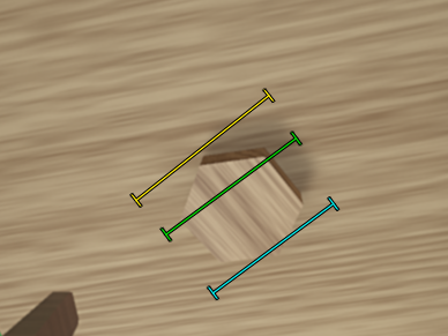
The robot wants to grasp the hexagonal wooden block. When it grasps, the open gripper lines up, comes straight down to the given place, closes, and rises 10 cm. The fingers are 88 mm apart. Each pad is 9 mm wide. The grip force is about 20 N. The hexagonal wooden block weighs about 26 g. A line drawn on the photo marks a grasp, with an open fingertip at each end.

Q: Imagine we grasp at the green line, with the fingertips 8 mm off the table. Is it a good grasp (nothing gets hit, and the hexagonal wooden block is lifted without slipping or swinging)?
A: Yes.
